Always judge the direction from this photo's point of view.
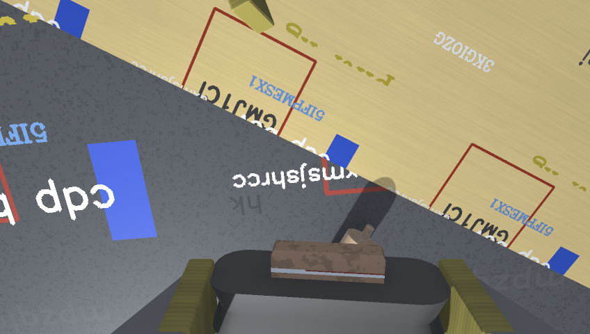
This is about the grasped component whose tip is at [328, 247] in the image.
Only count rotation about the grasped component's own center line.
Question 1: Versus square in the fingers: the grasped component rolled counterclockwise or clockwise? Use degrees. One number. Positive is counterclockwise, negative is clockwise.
-5.7

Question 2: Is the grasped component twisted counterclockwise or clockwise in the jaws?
Clockwise
